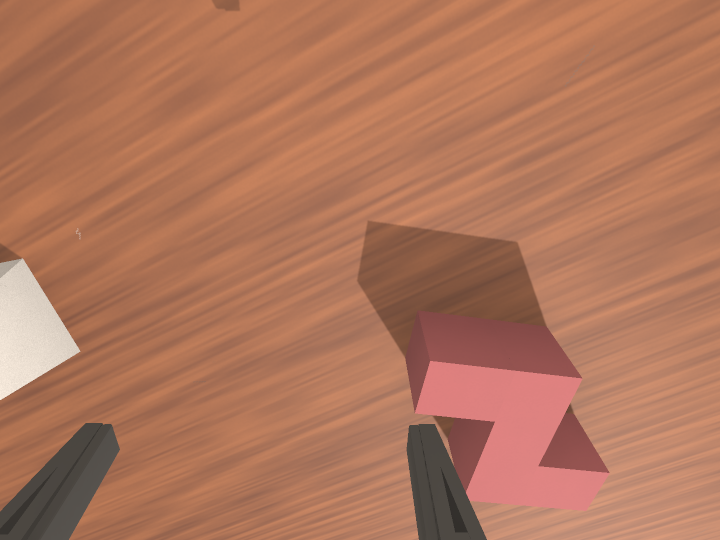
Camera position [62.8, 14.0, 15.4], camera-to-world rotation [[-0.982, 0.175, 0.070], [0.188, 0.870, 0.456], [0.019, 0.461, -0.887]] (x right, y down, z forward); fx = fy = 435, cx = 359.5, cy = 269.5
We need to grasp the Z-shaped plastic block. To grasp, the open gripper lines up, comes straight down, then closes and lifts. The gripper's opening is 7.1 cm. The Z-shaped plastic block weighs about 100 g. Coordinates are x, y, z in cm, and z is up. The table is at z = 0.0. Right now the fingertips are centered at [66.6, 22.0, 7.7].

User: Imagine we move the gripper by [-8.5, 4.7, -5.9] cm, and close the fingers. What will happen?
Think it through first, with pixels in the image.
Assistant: Open fingertips: [439, 367] and [614, 369]
Their height above the table: 1.9 cm
Way in: a finger hits the Z-shaped plastic block at [439, 400].
Answer: A finger hits the Z-shaped plastic block on the way in.
